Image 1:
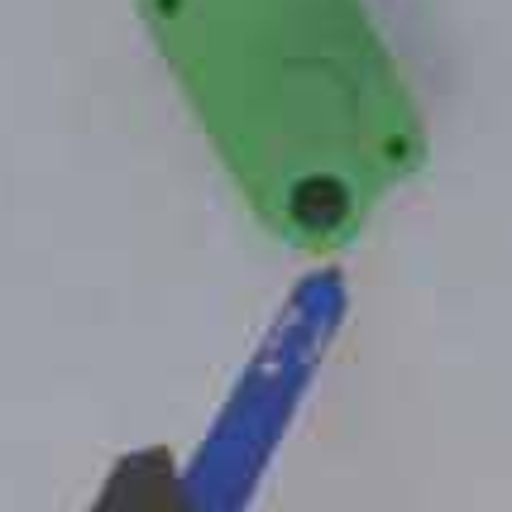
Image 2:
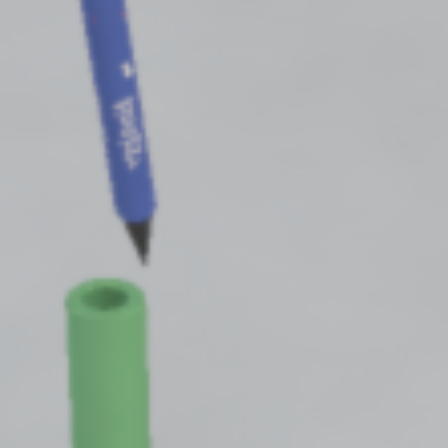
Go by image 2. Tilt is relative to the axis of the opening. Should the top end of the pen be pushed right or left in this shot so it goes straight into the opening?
Right.

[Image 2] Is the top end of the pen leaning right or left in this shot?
Left.

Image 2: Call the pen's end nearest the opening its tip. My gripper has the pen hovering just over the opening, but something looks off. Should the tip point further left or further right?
Further left.

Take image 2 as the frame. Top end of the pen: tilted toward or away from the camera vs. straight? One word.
toward

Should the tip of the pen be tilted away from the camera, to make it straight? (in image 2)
No

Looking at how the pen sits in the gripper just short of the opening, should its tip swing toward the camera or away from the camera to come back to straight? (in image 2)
Its tip should swing 13° toward the camera.

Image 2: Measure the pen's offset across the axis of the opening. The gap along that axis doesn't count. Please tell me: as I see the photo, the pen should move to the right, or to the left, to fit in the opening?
To the left
